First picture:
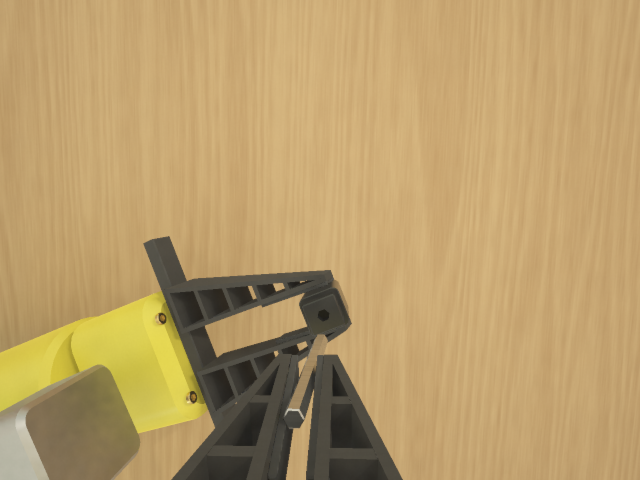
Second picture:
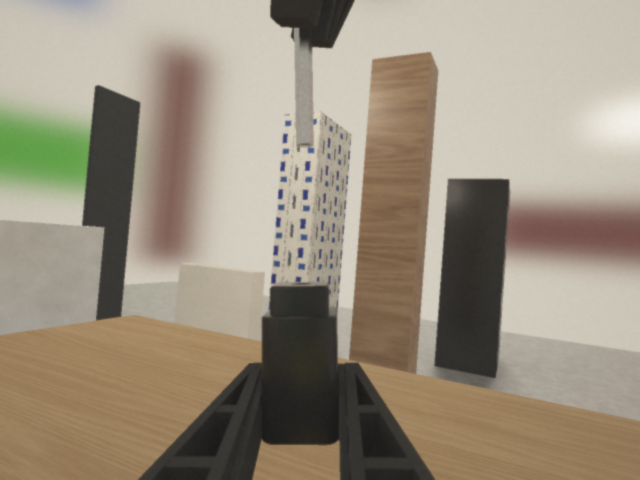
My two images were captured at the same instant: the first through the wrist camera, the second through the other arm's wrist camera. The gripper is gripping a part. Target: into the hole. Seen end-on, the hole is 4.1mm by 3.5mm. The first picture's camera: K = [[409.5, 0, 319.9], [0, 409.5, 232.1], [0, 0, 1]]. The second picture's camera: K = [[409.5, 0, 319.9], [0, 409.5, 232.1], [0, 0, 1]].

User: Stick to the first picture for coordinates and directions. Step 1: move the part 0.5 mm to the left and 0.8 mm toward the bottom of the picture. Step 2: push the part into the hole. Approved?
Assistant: No. That move goes the wrong way. Swing the part's tail end 3° to the right, pivoting on its tip. Twist it 21° anticlockwise, as seen from its tail end. Shift the part 0.5 mm to the left and 0.8 mm toward the top of the picture. Then slide it straight in.

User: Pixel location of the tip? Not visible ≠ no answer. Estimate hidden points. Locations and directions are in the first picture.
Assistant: (321, 340)

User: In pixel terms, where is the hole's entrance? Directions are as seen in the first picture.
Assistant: (323, 315)

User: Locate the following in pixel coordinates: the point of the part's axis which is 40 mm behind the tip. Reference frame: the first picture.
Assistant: (295, 412)

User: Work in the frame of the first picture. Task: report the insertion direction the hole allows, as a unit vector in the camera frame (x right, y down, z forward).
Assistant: [0.05, -0.01, 1.00]

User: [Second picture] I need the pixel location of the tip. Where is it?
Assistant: (305, 146)

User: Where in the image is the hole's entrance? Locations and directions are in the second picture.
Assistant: (301, 283)

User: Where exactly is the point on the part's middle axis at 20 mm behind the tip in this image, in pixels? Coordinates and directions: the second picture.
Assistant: (303, 43)

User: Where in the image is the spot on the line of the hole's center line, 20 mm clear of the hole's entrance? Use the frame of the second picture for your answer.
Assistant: (300, 180)

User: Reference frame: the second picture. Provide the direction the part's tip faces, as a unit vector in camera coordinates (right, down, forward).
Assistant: [0.02, 1.00, 0.01]

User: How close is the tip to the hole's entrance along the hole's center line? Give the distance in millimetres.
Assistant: 26.7 mm

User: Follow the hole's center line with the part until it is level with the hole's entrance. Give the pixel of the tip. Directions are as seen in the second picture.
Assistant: (306, 283)

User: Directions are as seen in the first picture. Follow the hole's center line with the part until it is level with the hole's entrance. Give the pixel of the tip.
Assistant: (325, 318)

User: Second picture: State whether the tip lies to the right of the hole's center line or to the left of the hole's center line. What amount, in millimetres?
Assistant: right, 1.0 mm

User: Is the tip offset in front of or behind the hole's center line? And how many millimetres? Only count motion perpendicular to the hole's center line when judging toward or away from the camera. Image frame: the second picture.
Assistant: behind, 0.1 mm

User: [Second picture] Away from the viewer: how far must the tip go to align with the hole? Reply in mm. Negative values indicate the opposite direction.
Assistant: -0.1
